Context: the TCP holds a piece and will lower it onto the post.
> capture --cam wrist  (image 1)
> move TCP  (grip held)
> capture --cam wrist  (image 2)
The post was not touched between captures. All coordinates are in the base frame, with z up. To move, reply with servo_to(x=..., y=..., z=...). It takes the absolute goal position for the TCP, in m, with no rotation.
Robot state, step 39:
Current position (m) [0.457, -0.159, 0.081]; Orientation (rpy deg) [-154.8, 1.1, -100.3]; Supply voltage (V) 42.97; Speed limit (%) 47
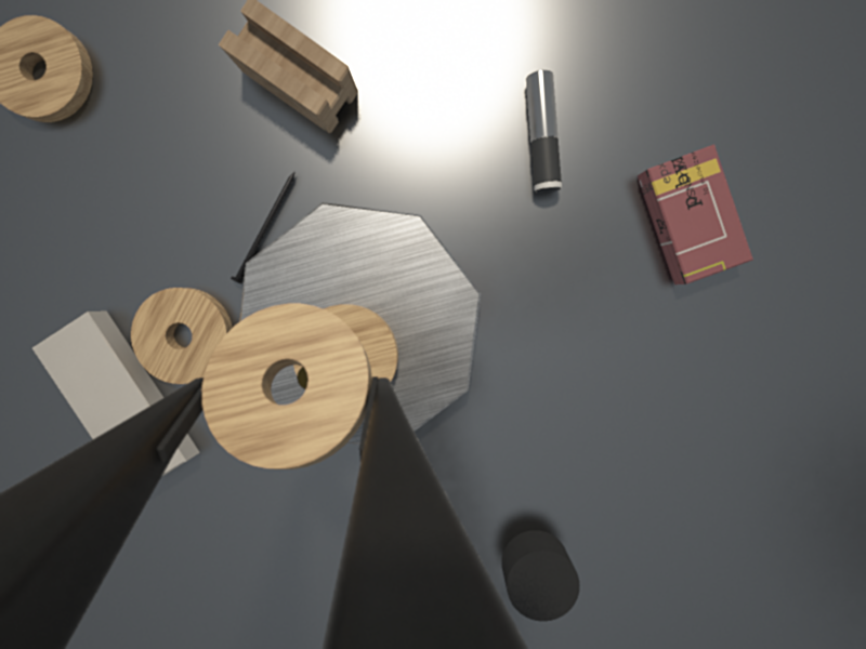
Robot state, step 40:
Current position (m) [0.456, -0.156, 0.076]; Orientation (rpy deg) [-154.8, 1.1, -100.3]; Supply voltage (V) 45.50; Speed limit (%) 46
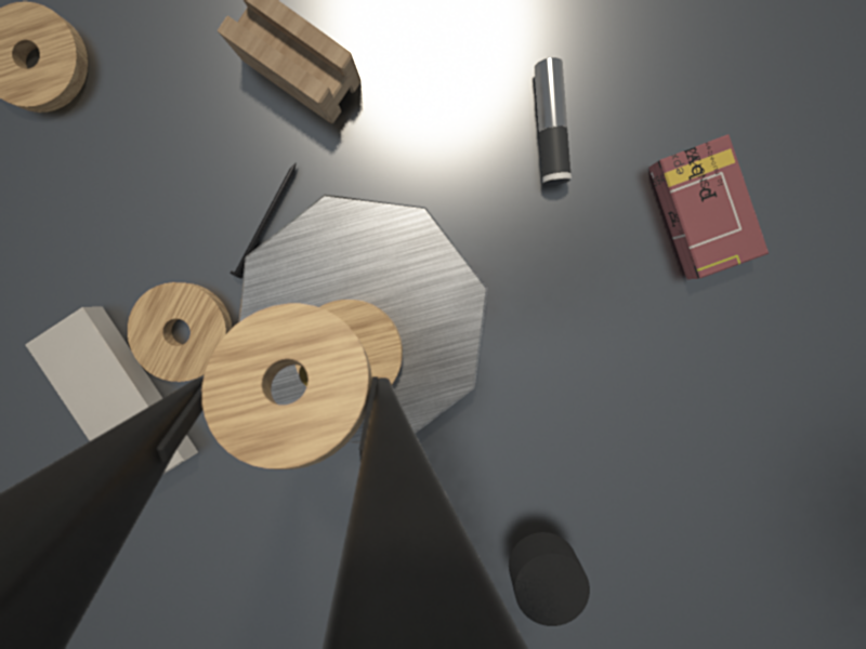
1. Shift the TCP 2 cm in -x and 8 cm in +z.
servo_to(x=0.436, y=-0.156, z=0.156)
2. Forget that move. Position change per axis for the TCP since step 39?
[-0.001, 0.003, -0.005]
